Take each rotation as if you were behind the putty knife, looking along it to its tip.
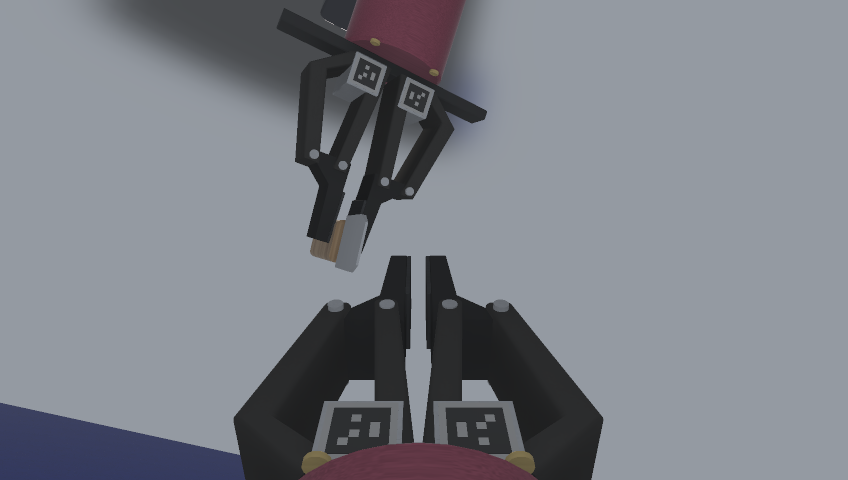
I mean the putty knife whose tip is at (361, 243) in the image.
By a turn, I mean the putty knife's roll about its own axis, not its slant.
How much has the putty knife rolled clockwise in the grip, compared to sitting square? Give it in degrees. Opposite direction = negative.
4
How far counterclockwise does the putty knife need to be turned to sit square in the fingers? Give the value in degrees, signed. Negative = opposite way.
4
